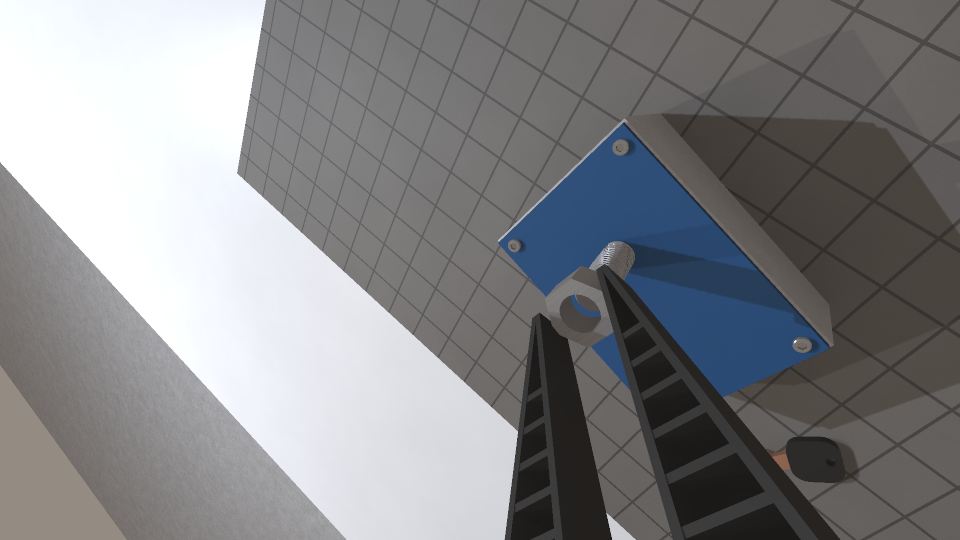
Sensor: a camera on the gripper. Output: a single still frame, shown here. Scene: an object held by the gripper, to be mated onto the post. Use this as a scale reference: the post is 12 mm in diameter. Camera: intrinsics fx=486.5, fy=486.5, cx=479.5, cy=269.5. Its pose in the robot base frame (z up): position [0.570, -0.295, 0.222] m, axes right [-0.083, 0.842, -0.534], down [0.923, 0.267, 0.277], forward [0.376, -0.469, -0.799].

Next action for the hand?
It's lined up and straight, so guide it straight on.
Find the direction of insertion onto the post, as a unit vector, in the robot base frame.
[-0.07, -0.09, -0.99]
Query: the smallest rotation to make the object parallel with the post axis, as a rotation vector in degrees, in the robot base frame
[-1, 0, 0]
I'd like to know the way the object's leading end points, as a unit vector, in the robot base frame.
[-0.08, -0.07, -0.99]
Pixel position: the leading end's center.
[590, 299]
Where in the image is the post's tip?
[592, 295]
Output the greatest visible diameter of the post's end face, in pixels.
38 px
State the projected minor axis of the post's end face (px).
32 px
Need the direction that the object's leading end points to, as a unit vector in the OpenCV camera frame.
[0.47, -0.37, 0.80]
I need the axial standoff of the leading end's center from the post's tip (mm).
2.7 mm
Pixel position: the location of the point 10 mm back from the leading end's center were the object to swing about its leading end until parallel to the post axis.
[580, 313]
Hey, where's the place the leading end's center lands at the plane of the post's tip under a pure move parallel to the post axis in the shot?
[592, 295]
